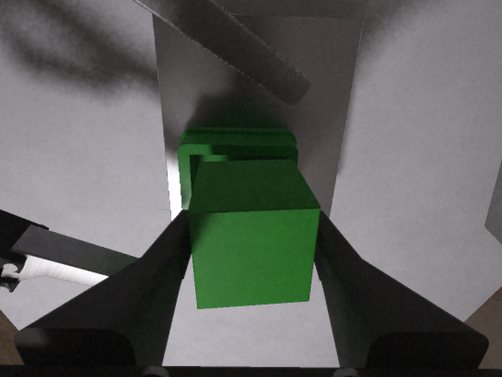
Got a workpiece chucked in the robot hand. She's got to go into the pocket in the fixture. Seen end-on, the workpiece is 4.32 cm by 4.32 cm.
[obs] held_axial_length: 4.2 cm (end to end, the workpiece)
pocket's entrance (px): [237, 198]
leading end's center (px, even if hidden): [246, 200]
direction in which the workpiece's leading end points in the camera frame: [-0.09, -0.38, 0.92]
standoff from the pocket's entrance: 9 mm
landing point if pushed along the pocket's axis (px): [246, 191]
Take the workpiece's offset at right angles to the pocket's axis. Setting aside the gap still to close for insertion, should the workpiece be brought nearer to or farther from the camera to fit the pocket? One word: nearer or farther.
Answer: farther
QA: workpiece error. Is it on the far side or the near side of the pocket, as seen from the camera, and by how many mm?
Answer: Near side, 4 mm
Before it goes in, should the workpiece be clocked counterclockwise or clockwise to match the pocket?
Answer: clockwise
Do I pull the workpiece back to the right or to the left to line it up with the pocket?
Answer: left
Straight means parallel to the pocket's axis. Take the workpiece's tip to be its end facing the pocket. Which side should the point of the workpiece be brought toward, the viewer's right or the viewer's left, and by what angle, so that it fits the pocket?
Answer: The viewer's right, 3°
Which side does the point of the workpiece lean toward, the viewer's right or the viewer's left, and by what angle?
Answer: The viewer's left, 3°
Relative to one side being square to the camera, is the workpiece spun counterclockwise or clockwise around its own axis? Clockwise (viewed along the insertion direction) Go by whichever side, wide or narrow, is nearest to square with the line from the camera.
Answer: clockwise
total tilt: 3 degrees
